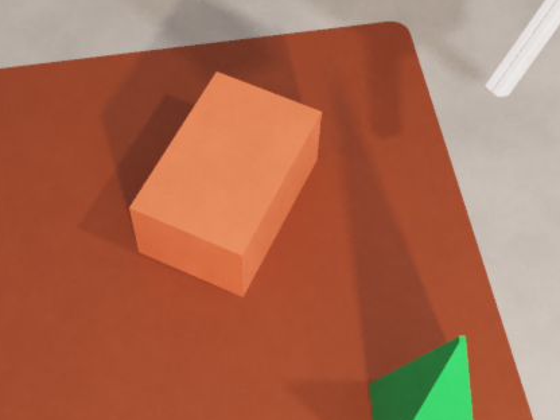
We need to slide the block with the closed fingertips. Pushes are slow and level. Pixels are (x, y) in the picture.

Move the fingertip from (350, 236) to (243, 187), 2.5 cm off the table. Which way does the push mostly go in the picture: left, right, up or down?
left

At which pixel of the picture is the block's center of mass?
(229, 182)

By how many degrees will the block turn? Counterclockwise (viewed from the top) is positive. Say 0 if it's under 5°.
0
